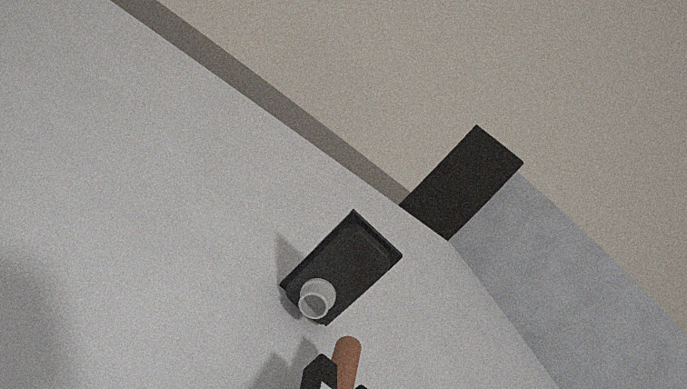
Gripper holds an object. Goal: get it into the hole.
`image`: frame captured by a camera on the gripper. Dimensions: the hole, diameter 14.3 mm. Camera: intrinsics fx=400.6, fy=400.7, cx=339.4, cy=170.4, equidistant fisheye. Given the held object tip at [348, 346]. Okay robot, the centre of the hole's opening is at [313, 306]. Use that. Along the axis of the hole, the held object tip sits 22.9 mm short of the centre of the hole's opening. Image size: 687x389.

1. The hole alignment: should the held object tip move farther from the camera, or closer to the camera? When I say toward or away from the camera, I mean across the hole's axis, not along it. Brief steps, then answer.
Leading end at [348, 346], hole at [313, 306]
Gap along the axis ≈ 22.9 mm
Pushed straight in, it lands at [353, 324]
Its miss has a component of 6.0 px farther from the camera
Scale that way ≈ 1.5 px/mm
Offset = 6.0 / 1.5 = 4.0 mm
Answer: closer

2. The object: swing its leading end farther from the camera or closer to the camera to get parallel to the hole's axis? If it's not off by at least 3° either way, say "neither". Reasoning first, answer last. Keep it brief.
Leading end at [348, 346]
30 mm back along its center line: [339, 382]
If it were straight, that would be at [340, 381]
The difference has a component of 0.7 px farther from the camera
At about 1.65 px/mm, that's 0.7 / 1.65 = 0.4 mm
Its rear end leans asin(0.4 / 30) = 1° that way, so its leading end points closer to the camera
Answer: neither
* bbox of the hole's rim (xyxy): [300, 295, 325, 317]
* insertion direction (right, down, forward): [0.14, -0.15, 0.98]
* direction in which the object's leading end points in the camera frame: [0.15, -0.16, 0.98]
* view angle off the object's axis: 35°
